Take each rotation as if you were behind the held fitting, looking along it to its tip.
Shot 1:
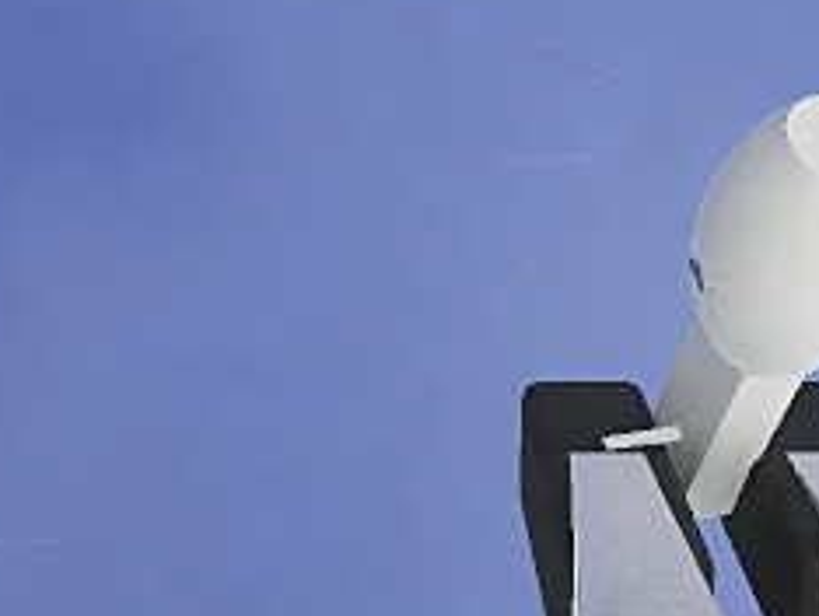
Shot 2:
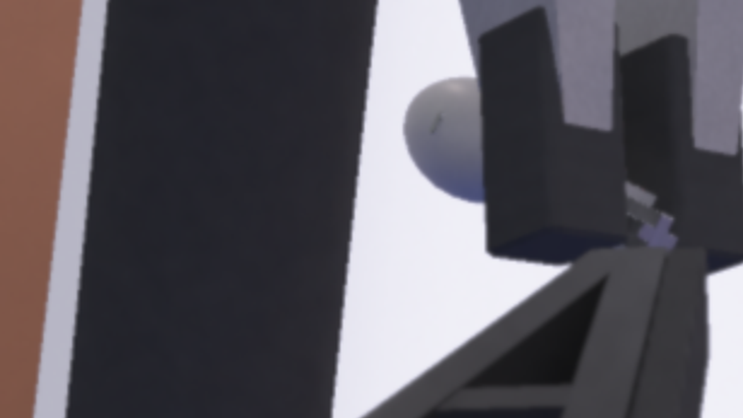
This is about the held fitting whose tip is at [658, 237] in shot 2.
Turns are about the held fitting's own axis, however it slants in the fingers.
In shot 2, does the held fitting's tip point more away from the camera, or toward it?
Toward
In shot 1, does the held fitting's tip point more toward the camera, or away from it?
Away
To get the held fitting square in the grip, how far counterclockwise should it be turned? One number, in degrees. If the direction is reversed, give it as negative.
-12
